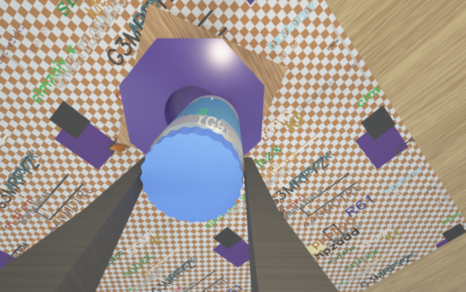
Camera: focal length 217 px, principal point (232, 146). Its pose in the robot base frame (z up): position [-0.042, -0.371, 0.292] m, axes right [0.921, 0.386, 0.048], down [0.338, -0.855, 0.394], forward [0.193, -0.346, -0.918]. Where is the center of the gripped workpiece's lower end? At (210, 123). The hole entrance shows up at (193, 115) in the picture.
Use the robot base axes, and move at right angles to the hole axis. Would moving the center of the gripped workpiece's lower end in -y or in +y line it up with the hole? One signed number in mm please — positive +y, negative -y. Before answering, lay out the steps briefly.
Move right ≈ -19.8 mm, along [1.00, 0.07, 0.00]
Move away from the camera ≈ 4.7 mm, along [0.07, -1.00, 0.00]
y: -19.8 × 0.07 + 4.7 × -1.0 = -6.1 mm
So: -6.1
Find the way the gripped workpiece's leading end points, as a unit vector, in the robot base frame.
[0.05, -0.01, -1.00]
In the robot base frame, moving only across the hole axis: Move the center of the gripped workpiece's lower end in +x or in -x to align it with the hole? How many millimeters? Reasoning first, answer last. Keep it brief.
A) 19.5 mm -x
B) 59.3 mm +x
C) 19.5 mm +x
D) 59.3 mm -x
Move right ≈ -19.8 mm, along [1.00, 0.07, 0.00]
Move away from the camera ≈ 4.7 mm, along [0.07, -1.00, 0.00]
x: -19.8 × 1.0 + 4.7 × 0.07 = -19.5 mm
So: A
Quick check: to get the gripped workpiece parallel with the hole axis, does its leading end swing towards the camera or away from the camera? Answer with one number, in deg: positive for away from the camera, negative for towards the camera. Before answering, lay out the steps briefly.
If it were straight, the gripped workpiece would be seen about 18° from end-on
It's seen about 17° from end-on
Its back end leans 18 - 17 = 1° towards the camera, so its leading end points away from the camera
So: -1
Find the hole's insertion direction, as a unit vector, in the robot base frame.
[0.00, 0.00, -1.00]
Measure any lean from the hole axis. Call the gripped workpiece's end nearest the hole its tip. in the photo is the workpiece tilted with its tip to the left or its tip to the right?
right
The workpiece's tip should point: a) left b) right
a
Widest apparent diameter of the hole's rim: 59 px
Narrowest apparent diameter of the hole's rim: 55 px
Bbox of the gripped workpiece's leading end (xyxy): [184, 97, 236, 147]
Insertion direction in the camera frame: [-0.05, -0.39, 0.92]
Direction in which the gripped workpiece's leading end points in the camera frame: [-0.01, -0.37, 0.93]
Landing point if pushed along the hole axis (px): (211, 116)
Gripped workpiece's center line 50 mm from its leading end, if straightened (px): (208, 141)
